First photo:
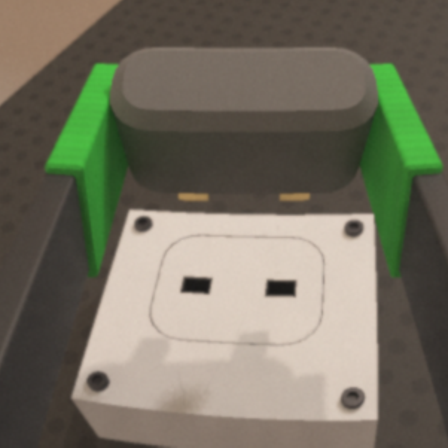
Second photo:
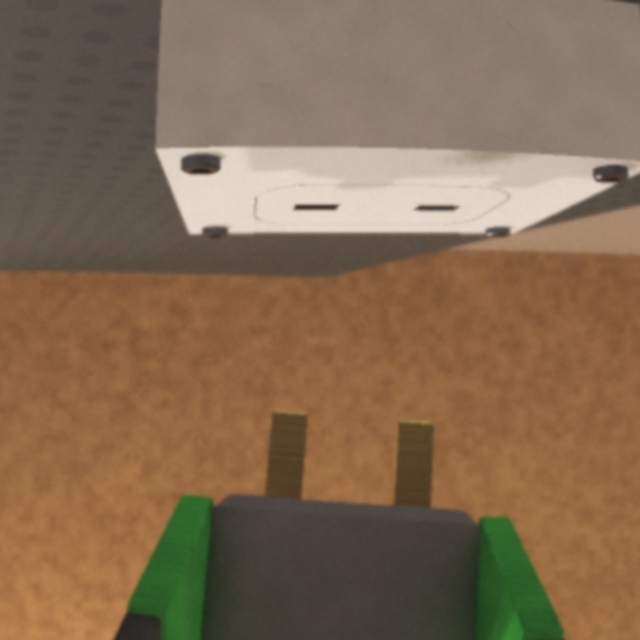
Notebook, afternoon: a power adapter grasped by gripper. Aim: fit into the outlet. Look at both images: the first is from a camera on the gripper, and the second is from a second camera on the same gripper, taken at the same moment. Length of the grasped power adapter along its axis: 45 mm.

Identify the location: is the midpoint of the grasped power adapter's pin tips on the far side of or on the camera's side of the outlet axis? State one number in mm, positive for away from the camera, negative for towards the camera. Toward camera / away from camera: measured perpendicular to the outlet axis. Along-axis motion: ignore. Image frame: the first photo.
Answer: -0.8

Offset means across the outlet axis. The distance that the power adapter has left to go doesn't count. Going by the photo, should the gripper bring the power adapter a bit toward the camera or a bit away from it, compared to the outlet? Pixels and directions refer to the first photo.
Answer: A bit away from the camera, 0.8 mm.

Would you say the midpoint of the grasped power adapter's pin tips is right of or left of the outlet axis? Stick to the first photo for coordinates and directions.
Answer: right

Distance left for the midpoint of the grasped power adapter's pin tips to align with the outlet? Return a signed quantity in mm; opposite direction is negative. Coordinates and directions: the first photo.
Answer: +5.3

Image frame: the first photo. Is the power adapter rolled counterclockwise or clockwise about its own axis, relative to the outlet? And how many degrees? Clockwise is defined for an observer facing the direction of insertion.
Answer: 6° counterclockwise

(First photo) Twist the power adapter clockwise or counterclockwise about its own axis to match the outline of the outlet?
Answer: clockwise

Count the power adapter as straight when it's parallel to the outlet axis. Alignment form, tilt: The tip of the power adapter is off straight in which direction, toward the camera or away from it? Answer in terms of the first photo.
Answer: The tip is off straight by 18° away from the camera.

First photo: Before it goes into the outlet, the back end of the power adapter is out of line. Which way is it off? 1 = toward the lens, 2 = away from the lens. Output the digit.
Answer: 1

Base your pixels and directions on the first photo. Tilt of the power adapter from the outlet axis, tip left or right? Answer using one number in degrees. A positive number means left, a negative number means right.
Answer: +3

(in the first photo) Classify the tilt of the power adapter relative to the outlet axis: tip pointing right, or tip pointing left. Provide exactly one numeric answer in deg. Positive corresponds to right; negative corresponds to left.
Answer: -3
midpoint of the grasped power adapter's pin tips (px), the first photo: [244, 193]
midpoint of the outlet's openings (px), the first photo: [238, 287]
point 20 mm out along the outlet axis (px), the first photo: [229, 241]
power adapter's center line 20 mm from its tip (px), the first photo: [244, 151]
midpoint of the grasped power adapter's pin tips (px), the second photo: [353, 418]
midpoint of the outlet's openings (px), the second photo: [377, 207]
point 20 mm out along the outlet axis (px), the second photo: [380, 318]
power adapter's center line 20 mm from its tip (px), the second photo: [345, 531]
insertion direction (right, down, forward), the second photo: [-0.02, -1.00, 0.03]
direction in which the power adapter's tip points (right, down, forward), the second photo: [0.07, -0.94, 0.33]
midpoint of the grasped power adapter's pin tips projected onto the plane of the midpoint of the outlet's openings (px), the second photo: [347, 207]
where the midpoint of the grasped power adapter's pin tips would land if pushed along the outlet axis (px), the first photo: [258, 286]
